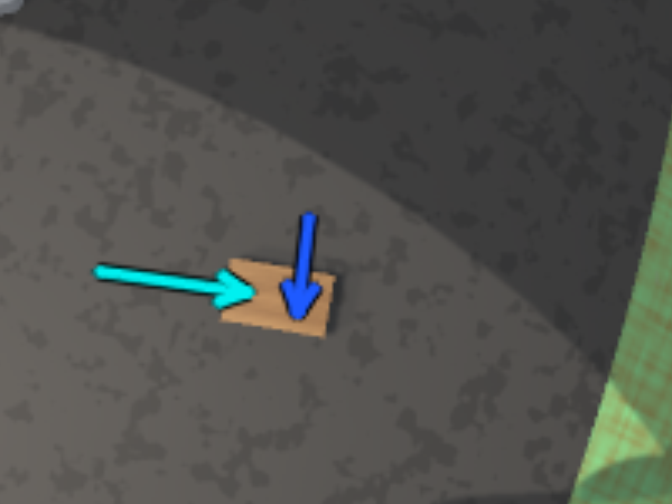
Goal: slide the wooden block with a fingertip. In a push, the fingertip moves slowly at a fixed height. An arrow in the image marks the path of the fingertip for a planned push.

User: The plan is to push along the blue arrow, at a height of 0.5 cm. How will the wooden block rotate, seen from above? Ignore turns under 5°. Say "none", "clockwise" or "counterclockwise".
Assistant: clockwise
